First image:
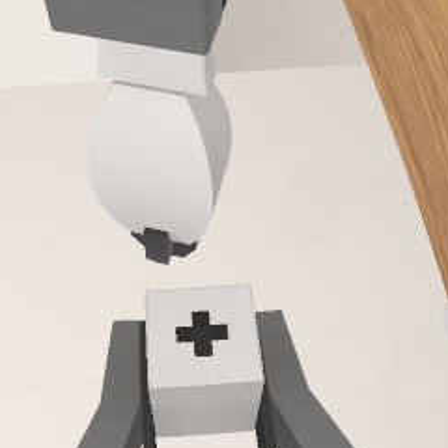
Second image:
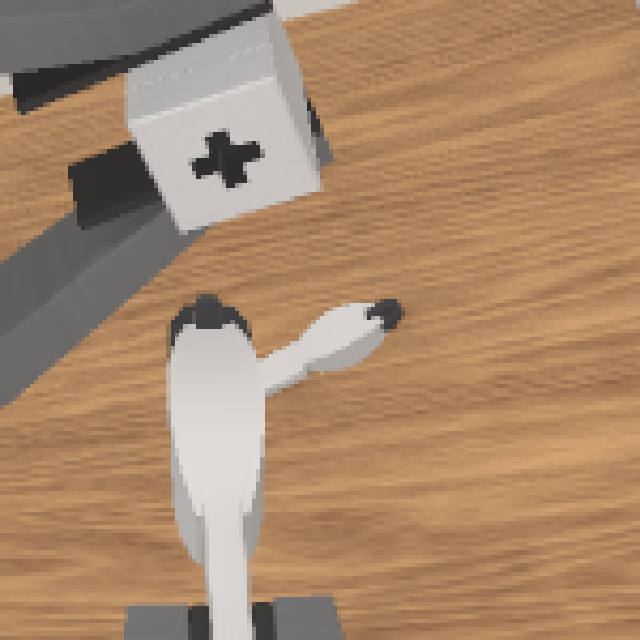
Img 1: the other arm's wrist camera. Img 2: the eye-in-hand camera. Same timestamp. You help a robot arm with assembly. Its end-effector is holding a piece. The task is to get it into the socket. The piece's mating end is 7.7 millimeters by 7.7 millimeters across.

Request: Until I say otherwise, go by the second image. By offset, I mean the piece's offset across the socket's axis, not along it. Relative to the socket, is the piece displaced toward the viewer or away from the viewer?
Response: Toward the viewer
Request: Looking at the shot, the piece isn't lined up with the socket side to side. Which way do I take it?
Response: Right
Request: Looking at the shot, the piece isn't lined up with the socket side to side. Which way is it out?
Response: Left
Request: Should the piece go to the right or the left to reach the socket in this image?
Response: The right
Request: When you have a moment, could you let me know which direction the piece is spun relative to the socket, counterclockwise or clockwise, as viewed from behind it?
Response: Clockwise
